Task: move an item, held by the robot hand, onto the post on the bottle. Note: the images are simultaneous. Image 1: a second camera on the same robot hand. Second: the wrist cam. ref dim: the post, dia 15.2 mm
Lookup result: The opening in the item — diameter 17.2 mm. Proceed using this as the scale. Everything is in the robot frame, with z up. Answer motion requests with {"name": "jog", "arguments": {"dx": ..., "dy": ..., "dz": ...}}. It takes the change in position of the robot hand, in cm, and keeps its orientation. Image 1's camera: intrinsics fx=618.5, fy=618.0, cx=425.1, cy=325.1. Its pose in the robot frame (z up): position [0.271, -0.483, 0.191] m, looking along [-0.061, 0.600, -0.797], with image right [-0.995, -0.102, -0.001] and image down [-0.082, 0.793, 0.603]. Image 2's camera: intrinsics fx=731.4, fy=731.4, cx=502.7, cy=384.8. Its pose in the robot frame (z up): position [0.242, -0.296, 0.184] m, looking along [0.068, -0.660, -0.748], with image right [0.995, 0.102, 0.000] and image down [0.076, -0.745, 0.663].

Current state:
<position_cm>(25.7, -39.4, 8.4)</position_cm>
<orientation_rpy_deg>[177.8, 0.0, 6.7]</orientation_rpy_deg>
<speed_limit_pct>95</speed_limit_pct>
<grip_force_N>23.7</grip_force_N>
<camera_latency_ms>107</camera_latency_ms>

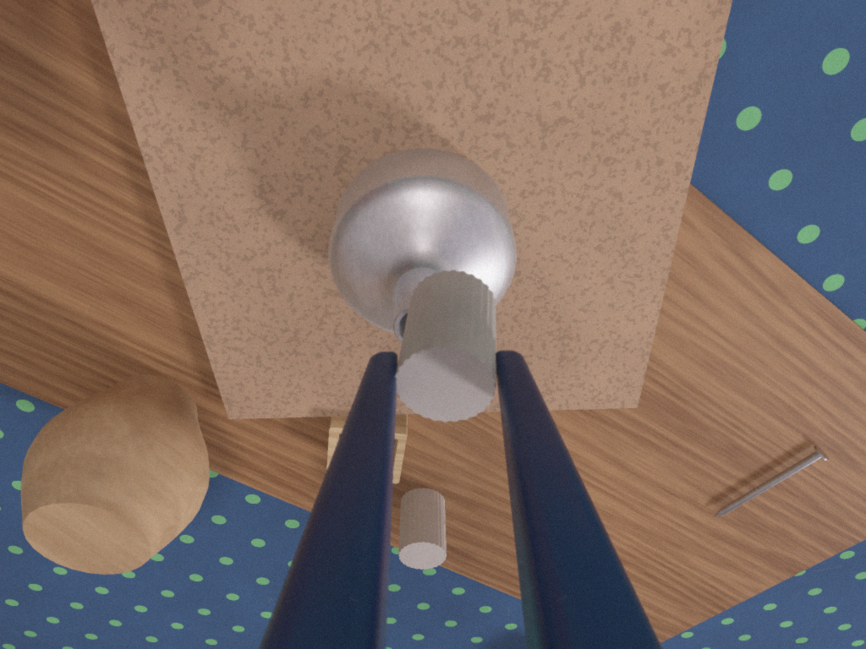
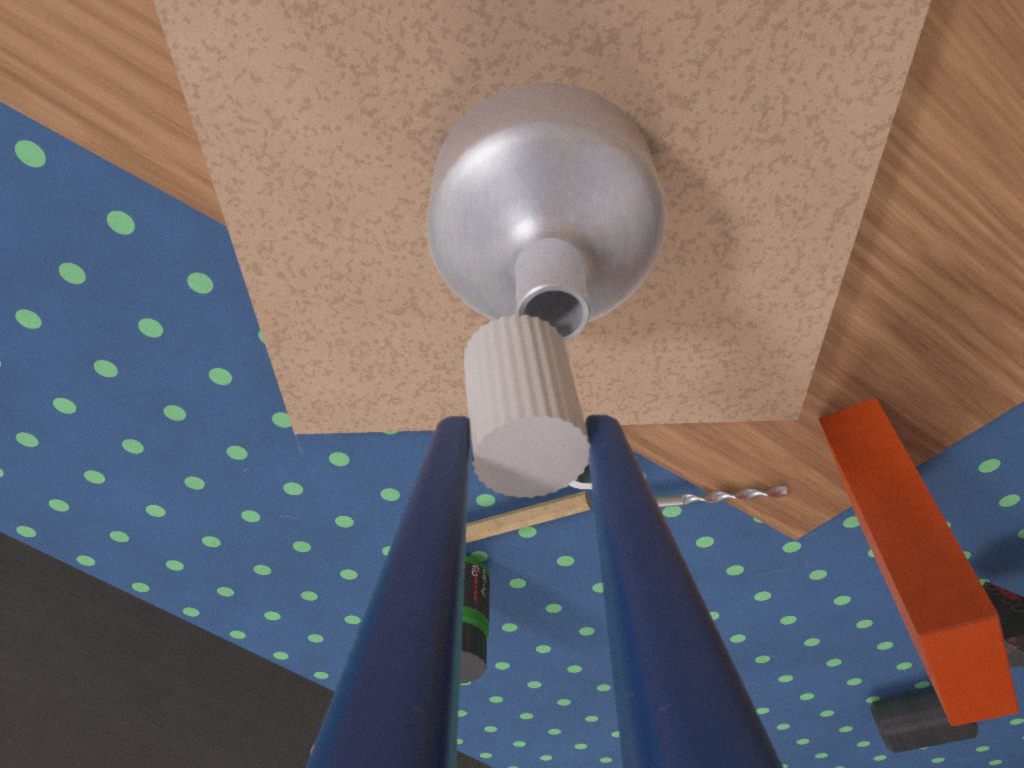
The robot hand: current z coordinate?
8.4 cm

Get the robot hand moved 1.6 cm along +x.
{"name": "jog", "arguments": {"dx": 1.6, "dy": 0.0, "dz": 0.0}}

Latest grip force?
23.7 N

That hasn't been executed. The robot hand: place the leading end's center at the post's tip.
{"name": "jog", "arguments": {"dx": 0.7, "dy": 1.0, "dz": -0.3}}
